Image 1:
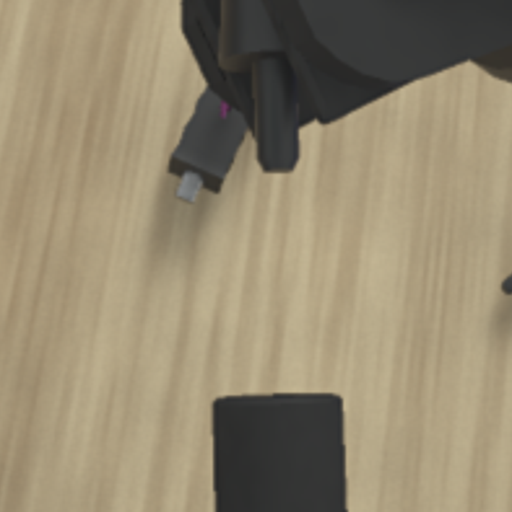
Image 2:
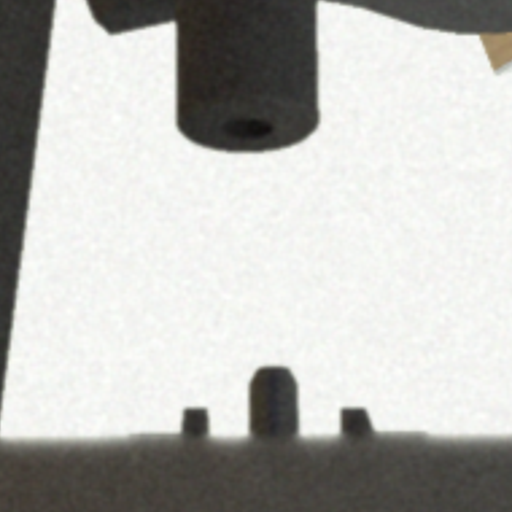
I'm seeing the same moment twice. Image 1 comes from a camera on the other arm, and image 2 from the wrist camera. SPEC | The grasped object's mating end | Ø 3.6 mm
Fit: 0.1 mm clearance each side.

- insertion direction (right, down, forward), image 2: [-0.01, -0.97, 0.25]
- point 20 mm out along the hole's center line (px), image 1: (269, 150)
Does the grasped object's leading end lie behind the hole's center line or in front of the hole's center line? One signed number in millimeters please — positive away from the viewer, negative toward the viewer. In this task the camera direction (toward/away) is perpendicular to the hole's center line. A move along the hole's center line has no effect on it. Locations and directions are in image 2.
0.1
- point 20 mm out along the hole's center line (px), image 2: (250, 396)
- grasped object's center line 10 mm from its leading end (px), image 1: (274, 52)
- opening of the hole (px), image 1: (277, 395)
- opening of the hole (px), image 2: (247, 129)
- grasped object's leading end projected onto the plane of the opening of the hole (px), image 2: (269, 129)
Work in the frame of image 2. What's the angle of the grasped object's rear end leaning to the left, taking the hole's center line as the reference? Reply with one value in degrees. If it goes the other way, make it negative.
0.0
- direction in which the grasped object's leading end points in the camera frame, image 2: [-0.01, -0.97, 0.25]
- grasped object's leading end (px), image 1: (278, 171)
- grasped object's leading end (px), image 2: (273, 369)
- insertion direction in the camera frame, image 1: [0.03, 0.99, -0.16]
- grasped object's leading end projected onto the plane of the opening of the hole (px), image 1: (285, 396)
